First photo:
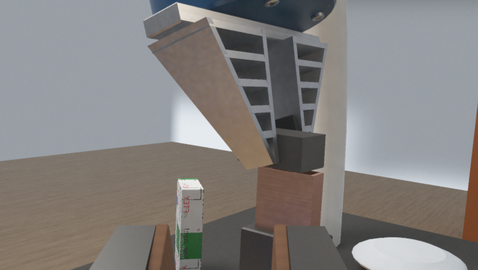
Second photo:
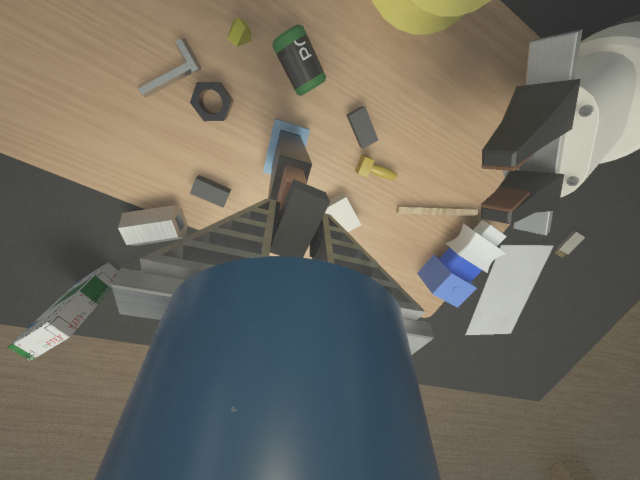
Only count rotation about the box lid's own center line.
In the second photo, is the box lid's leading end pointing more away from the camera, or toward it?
Away
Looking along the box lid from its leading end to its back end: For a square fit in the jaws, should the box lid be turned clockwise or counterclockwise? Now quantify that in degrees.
Clockwise, 7°
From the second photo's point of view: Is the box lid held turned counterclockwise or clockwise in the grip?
Clockwise
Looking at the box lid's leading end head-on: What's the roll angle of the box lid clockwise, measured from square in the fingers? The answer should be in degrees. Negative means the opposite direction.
-7
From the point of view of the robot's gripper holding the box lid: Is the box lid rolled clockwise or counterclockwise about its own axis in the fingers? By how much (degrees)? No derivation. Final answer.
Clockwise, 7°
